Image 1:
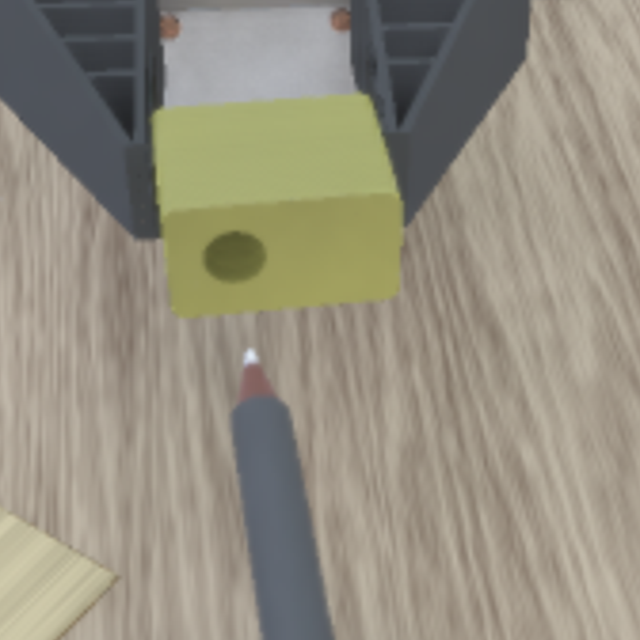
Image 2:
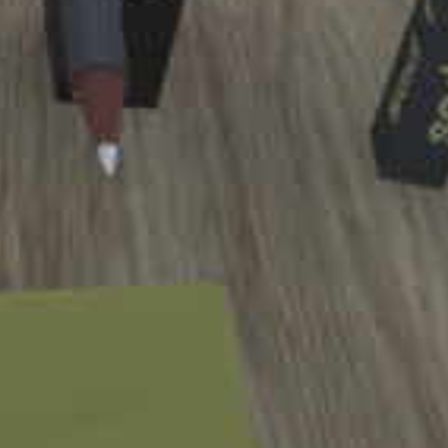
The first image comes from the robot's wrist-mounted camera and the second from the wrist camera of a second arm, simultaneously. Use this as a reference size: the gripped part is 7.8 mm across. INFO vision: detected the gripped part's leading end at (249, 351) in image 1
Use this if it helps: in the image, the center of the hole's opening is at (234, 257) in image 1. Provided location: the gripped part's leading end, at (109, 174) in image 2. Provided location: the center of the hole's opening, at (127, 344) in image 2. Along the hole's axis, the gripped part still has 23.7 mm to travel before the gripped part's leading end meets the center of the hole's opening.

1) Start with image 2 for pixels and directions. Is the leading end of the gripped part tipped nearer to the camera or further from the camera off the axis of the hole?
further

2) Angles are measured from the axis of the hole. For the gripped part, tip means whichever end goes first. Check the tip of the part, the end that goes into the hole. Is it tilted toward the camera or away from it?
Away from it

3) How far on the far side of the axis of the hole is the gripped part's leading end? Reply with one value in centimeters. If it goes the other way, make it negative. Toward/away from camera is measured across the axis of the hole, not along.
-0.14

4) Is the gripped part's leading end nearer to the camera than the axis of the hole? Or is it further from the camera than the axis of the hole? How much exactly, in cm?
nearer, 0.14 cm

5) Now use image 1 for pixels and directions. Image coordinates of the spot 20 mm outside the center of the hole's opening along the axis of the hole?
(247, 342)

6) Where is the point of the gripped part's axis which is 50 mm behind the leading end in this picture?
(293, 612)

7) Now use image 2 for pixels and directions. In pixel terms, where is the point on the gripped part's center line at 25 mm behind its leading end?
(93, 34)

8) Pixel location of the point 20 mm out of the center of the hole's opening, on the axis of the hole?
(111, 205)

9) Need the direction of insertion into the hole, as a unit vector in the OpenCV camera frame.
[0.06, 0.55, -0.83]

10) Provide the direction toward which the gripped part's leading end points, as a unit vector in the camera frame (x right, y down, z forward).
[0.07, 0.60, -0.79]

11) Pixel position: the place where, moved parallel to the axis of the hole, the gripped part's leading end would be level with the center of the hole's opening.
(128, 335)

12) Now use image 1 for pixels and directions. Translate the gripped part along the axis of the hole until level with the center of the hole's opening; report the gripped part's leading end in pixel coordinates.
(233, 250)

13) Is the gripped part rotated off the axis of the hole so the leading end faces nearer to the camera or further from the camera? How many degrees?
further, 3.5 degrees

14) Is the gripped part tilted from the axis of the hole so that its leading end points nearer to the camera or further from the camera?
further
